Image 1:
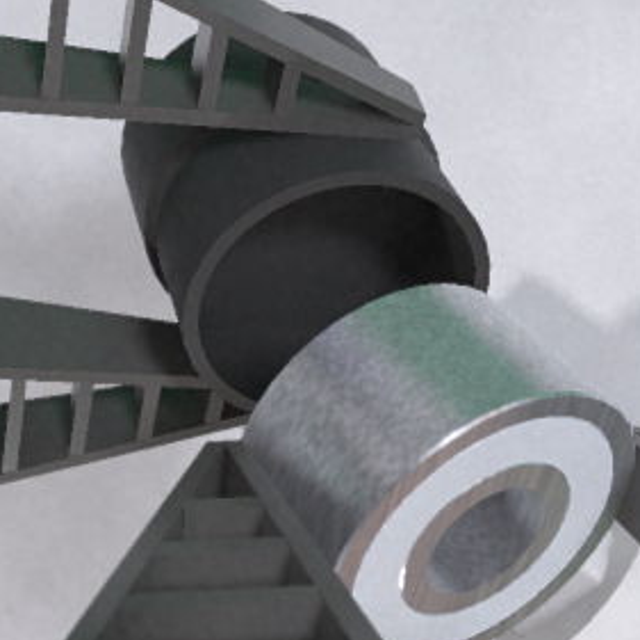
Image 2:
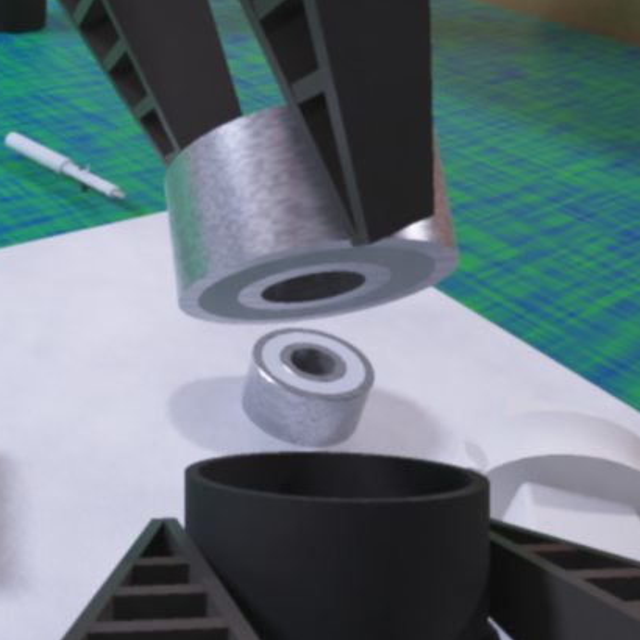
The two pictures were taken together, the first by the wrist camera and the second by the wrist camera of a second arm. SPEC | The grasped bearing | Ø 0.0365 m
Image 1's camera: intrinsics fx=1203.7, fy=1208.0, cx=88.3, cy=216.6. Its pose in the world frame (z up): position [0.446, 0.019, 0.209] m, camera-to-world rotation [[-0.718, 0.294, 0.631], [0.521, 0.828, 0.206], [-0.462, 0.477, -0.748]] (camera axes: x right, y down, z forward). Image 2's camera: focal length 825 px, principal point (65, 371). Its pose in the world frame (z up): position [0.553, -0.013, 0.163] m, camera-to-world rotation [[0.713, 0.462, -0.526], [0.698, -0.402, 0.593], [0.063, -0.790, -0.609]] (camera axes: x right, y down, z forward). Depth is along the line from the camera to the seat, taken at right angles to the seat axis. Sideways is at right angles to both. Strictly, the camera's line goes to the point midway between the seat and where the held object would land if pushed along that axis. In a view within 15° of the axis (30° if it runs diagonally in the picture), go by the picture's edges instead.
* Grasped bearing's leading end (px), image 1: (380, 423)
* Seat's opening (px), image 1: (337, 305)
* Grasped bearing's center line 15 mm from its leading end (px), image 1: (466, 518)
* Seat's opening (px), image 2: (328, 472)
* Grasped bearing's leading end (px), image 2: (312, 288)
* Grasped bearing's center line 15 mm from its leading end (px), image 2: (297, 185)
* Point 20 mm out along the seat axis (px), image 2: (328, 332)
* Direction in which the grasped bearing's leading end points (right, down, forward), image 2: [0.08, 0.98, -0.21]
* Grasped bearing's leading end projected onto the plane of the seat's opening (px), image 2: (312, 478)
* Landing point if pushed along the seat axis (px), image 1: (313, 280)

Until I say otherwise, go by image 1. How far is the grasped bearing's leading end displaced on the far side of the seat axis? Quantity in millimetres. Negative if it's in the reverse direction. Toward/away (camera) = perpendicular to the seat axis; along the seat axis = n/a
-5.5

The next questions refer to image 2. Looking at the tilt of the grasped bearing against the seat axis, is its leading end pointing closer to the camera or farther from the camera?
Closer
